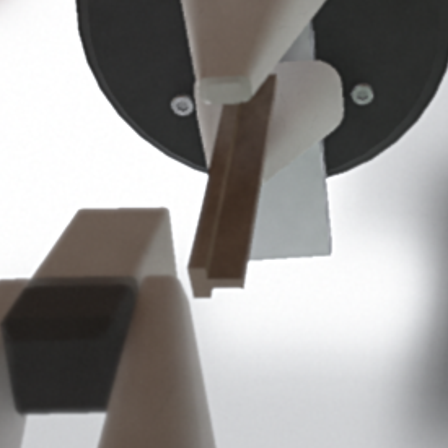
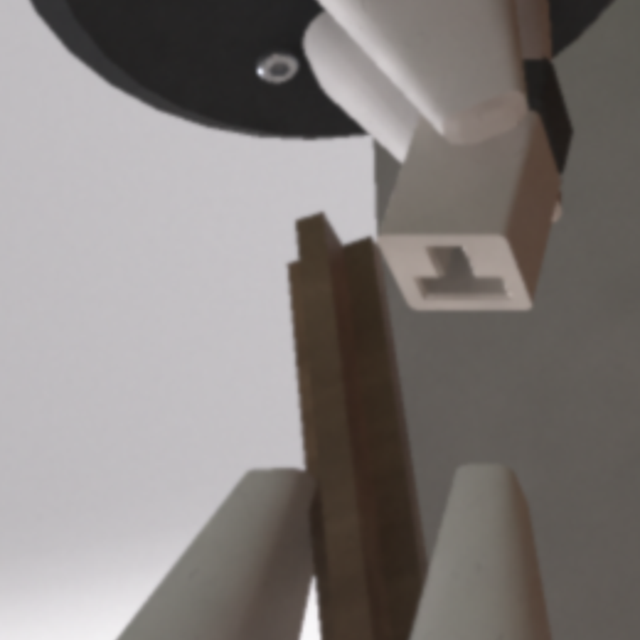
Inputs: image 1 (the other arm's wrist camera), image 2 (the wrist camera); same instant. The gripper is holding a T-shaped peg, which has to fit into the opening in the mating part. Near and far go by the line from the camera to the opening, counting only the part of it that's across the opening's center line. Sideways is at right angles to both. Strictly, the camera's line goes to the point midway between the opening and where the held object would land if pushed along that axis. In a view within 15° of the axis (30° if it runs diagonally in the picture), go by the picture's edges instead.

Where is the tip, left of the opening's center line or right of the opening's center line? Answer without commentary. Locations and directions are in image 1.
right
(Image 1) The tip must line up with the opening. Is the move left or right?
left
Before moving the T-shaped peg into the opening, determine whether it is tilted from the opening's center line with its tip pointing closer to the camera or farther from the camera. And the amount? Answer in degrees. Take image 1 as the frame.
farther, 21 deg
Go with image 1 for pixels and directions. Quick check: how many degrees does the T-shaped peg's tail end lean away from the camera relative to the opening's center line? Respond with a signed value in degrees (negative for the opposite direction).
-21
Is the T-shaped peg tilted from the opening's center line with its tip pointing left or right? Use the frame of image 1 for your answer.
right
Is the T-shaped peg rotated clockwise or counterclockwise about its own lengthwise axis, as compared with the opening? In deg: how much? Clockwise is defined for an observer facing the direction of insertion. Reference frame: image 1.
counterclockwise, 2 deg
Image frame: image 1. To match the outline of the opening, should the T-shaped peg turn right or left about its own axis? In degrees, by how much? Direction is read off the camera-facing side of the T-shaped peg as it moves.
left, 2 deg
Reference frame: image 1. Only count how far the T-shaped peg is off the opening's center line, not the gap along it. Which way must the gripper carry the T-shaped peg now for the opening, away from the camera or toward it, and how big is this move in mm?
Toward the camera, 3.3 mm.
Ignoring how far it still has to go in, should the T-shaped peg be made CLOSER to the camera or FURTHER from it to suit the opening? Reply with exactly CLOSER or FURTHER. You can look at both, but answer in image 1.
CLOSER
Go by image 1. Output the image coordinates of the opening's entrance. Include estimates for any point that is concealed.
(127, 248)
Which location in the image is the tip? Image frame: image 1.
(217, 284)
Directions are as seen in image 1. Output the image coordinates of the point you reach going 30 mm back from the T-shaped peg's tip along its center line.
(246, 128)
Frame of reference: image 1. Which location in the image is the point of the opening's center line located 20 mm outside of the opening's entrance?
(164, 177)
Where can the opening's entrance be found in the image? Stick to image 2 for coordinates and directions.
(456, 273)
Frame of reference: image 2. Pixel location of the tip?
(324, 241)
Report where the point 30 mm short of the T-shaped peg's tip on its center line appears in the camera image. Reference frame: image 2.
(357, 531)
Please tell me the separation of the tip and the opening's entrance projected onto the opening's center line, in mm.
3.9 mm
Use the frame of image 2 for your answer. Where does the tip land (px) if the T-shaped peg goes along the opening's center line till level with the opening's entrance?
(337, 207)
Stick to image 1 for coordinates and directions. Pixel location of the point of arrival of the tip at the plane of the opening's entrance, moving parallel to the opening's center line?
(211, 300)
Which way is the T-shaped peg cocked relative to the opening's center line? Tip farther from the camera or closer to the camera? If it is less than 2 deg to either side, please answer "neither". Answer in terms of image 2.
farther
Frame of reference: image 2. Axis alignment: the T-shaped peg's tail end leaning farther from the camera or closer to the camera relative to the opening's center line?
closer
